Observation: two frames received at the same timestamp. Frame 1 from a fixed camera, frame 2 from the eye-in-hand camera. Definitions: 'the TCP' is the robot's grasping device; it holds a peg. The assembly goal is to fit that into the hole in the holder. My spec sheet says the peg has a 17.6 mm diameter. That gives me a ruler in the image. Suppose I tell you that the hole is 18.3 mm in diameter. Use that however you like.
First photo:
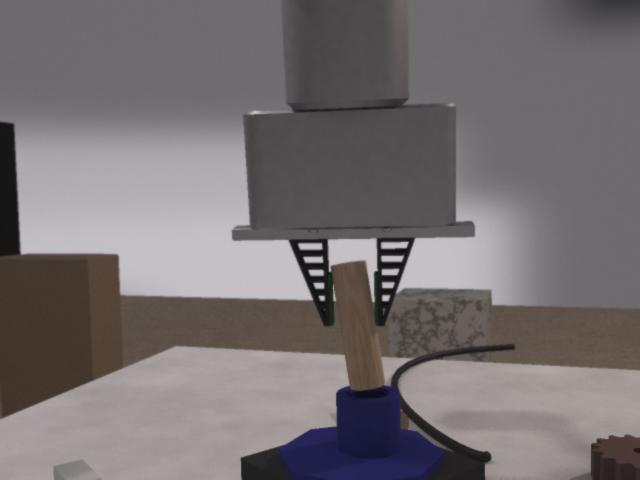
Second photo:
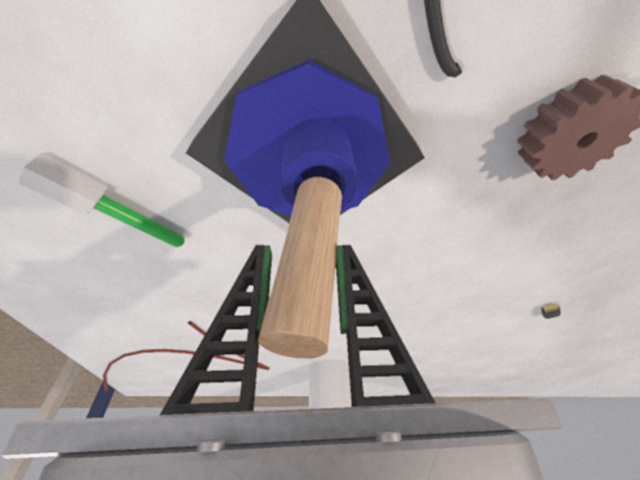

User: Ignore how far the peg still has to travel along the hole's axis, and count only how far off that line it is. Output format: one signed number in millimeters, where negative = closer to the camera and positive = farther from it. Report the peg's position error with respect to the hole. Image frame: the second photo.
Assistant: 1.2
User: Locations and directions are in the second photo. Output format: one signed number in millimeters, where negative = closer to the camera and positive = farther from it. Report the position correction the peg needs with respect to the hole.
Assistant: -1.2
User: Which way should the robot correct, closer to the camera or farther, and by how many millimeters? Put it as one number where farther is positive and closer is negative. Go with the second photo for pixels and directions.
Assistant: -1.2 mm
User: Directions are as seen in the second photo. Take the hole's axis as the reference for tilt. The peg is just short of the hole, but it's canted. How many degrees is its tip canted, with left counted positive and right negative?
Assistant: -8°
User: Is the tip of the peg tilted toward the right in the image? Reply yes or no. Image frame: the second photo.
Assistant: yes
